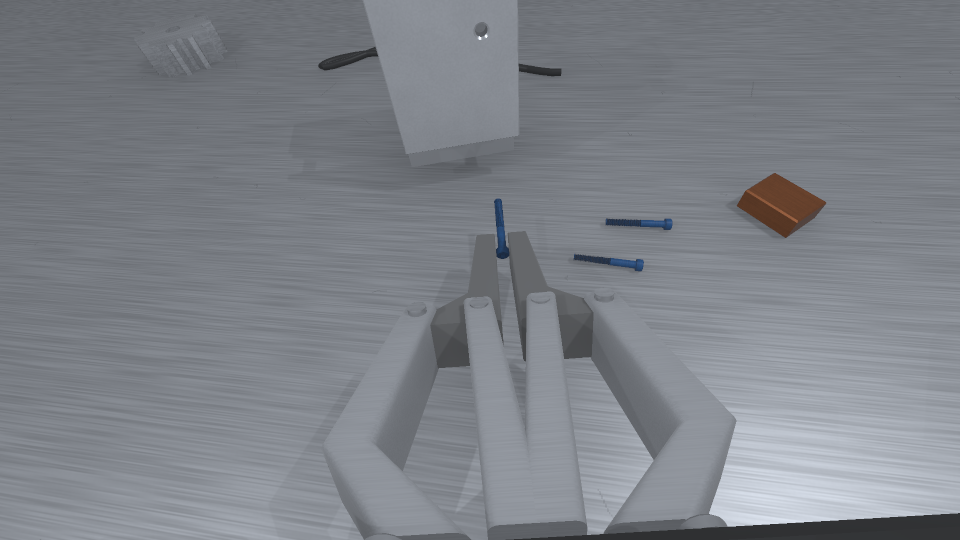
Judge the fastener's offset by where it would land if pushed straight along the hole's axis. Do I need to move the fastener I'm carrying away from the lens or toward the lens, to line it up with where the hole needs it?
I need to move it toward the lens.
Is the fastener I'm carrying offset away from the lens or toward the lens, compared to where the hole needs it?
It's offset away from the lens.
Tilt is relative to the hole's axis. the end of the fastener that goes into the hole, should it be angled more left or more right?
left
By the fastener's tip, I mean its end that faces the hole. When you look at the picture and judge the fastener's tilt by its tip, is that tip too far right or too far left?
The tip is too far right.
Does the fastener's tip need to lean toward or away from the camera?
It needs to lean away from the camera.
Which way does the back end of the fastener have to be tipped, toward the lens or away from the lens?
Toward the lens
